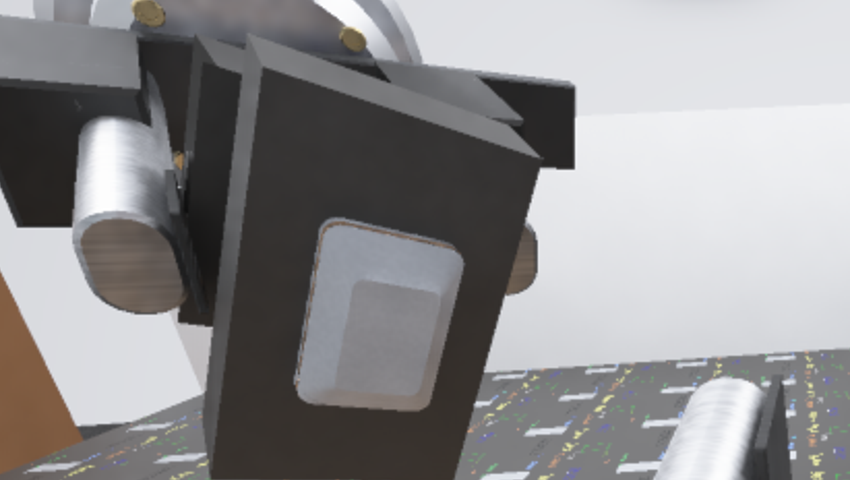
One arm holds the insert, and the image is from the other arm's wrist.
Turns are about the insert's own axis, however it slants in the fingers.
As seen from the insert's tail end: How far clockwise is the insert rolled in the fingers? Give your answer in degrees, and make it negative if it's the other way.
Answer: -16
